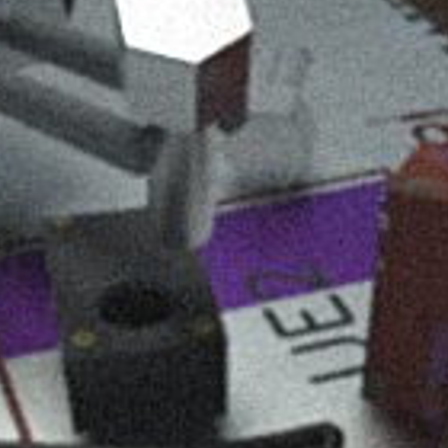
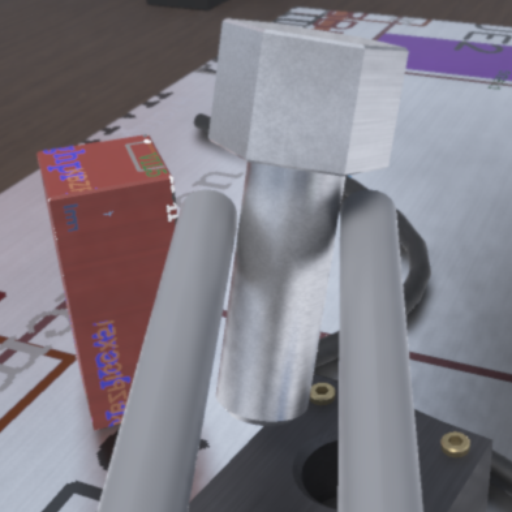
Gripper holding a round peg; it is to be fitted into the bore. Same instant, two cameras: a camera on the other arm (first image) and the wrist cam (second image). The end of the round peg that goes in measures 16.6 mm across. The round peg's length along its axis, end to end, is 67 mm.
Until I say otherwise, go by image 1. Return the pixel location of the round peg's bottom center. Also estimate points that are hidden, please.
[180, 229]
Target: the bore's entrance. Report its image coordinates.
[136, 304]
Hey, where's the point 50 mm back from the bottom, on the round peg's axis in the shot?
[182, 74]
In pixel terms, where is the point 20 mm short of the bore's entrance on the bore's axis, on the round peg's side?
[132, 236]
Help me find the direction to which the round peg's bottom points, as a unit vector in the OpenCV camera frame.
[0.01, 0.46, 0.89]
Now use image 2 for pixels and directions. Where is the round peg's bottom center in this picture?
[260, 408]
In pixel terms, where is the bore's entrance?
[350, 466]
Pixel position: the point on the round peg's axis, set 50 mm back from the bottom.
[301, 134]
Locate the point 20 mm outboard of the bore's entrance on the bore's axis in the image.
[349, 382]
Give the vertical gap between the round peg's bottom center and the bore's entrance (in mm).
14.9 mm
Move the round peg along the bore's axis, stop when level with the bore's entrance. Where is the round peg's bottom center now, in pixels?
[265, 470]
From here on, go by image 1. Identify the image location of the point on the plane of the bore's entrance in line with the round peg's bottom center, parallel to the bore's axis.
[181, 279]
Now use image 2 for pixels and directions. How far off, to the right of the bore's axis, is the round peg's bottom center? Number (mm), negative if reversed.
-15.9
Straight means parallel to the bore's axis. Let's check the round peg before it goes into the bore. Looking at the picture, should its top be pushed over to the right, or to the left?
Left
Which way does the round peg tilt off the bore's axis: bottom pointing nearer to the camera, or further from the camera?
Nearer
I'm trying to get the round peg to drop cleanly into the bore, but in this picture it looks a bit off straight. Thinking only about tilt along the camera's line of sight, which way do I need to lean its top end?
Toward the camera
